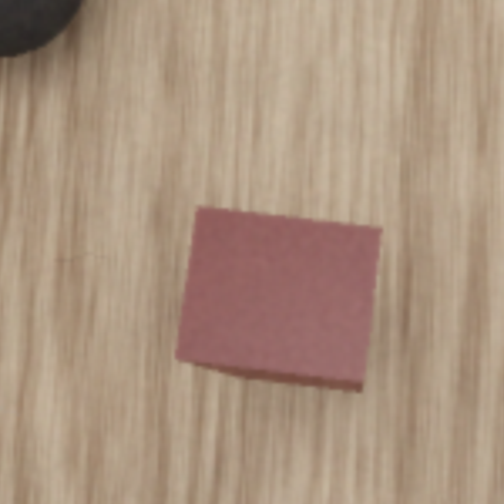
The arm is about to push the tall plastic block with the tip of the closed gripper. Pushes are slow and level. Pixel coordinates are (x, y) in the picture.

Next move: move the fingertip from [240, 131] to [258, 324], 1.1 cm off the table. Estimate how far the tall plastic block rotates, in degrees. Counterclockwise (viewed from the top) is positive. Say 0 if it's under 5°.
38
